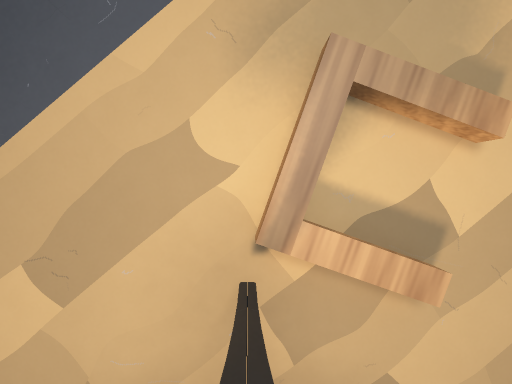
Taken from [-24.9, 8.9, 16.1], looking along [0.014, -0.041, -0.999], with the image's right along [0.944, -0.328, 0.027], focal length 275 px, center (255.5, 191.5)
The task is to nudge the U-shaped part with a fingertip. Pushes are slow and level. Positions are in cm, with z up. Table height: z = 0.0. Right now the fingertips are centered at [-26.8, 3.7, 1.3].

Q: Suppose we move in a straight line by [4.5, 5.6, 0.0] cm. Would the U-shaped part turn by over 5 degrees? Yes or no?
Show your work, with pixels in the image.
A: The push goes from [247, 284] to [292, 161].
In the image, it goes mostly up.
The center of mass is at [359, 166].
The push's line passes left of the center of mass.
Pushing up, left of the center of mass, turns it clockwise.
Answer: Yes
